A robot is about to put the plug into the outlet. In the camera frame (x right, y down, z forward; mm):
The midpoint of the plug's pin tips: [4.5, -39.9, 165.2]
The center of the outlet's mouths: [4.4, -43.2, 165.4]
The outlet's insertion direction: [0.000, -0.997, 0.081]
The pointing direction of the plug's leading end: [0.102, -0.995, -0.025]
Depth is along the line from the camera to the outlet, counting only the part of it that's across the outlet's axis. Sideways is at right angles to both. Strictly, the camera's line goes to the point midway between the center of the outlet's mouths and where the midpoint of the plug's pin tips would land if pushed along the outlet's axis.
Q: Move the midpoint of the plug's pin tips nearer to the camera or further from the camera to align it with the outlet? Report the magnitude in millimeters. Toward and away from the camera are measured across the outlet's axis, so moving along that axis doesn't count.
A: 0.2 mm nearer

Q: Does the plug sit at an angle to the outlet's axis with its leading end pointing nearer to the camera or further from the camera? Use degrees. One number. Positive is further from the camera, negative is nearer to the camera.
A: -6

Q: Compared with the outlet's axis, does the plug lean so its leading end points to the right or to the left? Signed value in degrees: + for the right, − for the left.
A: 6
